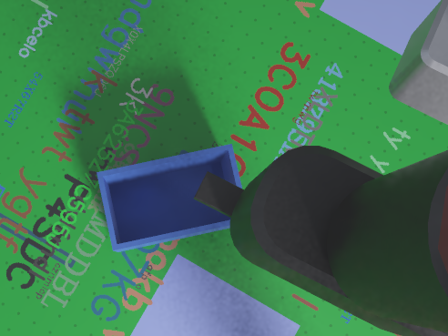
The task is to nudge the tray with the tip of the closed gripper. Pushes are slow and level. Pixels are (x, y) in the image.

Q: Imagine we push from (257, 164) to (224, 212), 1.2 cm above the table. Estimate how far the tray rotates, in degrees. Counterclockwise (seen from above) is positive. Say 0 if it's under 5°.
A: -18
